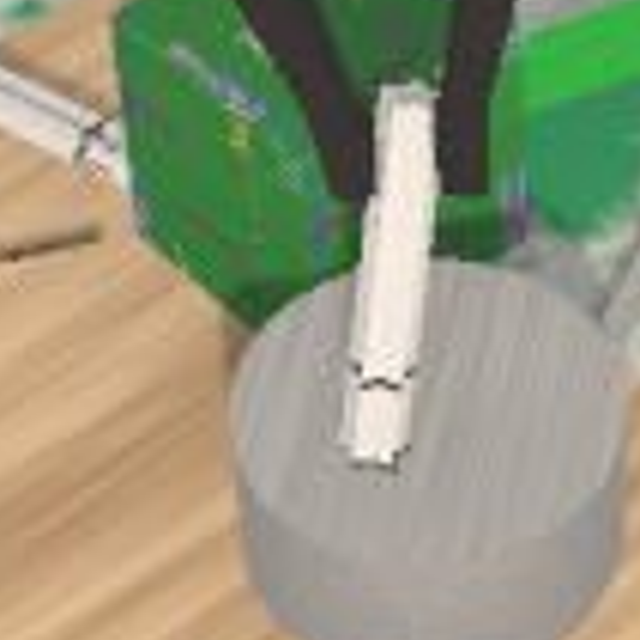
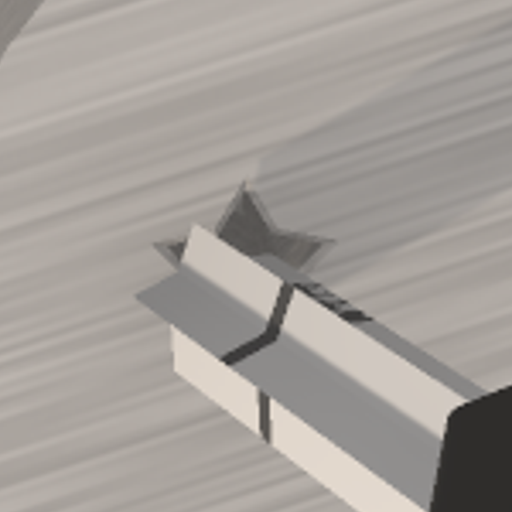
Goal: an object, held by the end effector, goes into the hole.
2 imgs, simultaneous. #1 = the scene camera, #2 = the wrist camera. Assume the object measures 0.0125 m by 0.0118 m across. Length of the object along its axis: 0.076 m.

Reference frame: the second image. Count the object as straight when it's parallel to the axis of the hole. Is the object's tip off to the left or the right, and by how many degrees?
The left, 17°

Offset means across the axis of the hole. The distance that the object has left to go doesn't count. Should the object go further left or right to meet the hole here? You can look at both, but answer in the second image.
right

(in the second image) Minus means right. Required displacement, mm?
-3.7 mm

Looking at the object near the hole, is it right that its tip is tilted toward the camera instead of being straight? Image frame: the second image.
Yes

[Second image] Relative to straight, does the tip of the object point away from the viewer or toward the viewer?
toward

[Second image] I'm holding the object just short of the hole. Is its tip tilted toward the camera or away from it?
Toward the camera.

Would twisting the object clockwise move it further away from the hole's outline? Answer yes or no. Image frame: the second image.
No

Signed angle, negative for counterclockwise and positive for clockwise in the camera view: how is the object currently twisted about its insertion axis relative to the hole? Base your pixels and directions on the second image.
-10°

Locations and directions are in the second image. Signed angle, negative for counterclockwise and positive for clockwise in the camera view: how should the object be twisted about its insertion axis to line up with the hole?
10°
